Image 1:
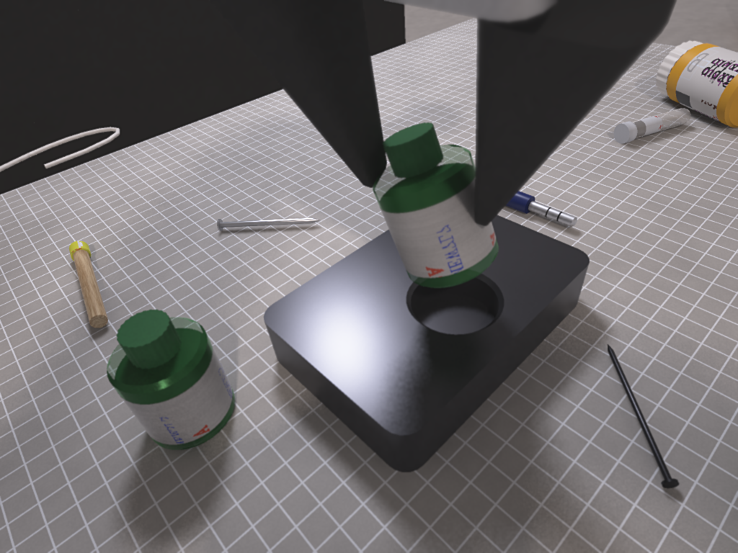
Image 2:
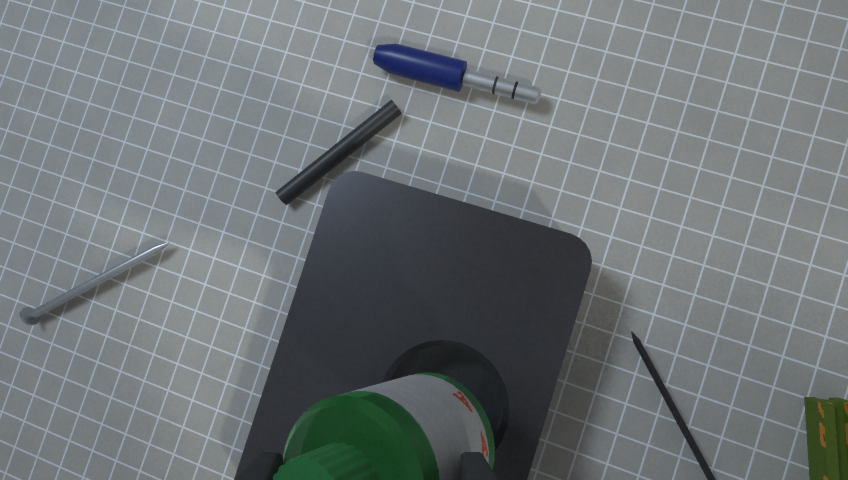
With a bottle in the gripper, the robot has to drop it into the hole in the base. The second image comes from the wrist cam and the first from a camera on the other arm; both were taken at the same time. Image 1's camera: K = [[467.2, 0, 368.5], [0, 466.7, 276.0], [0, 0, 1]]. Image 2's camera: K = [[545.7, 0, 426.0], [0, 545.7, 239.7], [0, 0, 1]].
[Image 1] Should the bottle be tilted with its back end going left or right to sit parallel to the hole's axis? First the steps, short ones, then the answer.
Leading end at [453, 262]
50 mm back along its center line: [412, 147]
If it were straight, that would be at [458, 146]
The difference has a component of 46.8 px left
At about 2.94 px/mm, that's 46.8 / 2.94 = 15.9 mm
Its back end leans asin(15.9 / 50) = 19° that way, so its leading end points right
=> Right
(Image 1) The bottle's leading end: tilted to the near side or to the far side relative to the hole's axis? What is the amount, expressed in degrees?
7° to the near side
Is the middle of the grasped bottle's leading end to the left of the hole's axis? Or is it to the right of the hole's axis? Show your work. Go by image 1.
Leading end at [453, 262], hole at [454, 298]
Gap along the axis ≈ 23.7 mm
Pushed straight in, it lands at [451, 304]
Its miss has a component of 2.7 px left
Scale that way ≈ 2.32 px/mm
Offset = 2.7 / 2.32 = 1.2 mm
=> Left
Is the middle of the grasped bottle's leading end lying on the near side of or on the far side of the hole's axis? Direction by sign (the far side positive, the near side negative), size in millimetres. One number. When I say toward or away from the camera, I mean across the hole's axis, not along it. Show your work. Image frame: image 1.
Image 1: leading end at [453, 262], hole at [454, 298]
Image 2: leading end at [434, 439], hole at [442, 406]
Let g be the gap along the axis, d the offset away from image 1's camera, and s the offset to the right in image 1
s ≈ -1.2 mm
In image 1 it looks 14.4 mm out along the axis: 0.72 g + 0.69 d = 14.4
In image 2 it looks 8.9 mm out along the axis: 0.23 g - 0.68 d - 0.7 s = 8.9
Solving: g = 23.7 mm, d = -3.8 mm
=> -3.8
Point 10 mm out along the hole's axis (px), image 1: [455, 281]
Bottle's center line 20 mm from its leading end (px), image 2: [397, 458]
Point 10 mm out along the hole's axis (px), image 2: [439, 413]
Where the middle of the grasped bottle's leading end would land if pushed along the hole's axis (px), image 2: [443, 419]
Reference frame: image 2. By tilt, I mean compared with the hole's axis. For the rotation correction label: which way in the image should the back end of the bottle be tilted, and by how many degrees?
Right, 20°
